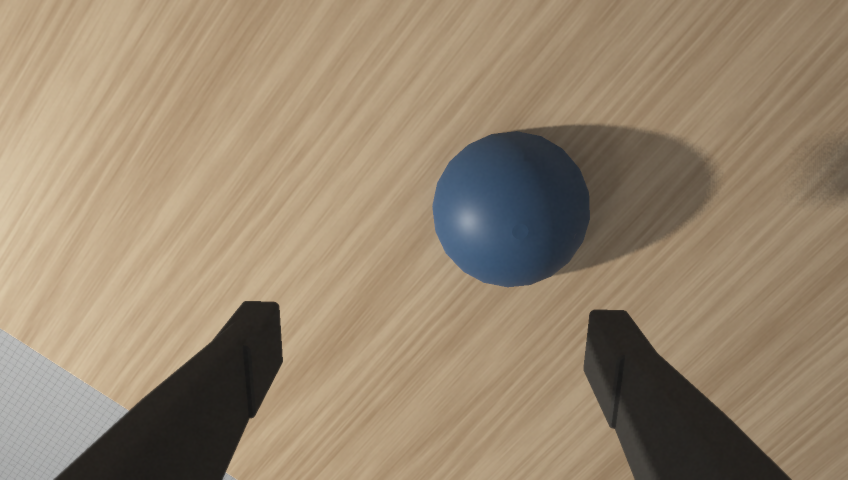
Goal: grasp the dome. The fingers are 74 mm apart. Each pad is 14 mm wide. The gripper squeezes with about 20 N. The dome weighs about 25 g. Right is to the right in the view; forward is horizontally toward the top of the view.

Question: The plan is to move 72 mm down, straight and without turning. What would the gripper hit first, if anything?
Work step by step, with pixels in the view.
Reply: Path of the gripper's tip: (433, 337) to (435, 246)
Height above the table: 71 mm to -1 mm
After 48 mm, a finger hits the dome at (554, 249).
Answer: The dome

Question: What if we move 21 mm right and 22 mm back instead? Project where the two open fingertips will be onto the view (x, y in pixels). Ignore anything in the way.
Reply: (368, 412) and (660, 420)
